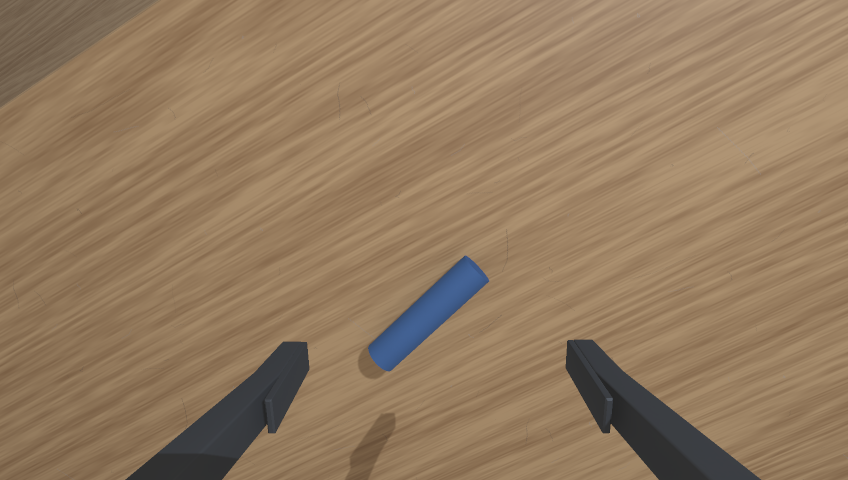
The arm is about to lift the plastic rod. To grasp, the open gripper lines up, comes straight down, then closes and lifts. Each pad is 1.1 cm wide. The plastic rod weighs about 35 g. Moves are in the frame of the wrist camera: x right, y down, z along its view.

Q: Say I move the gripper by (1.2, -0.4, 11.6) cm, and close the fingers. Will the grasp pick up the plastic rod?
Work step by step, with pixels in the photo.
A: Open fingertips: (376, 299) and (523, 298)
Their height above the table: 2.6 cm
Way in: clear.
Between the pads: nothing. They close 0.2 cm short of it.
Answer: No.
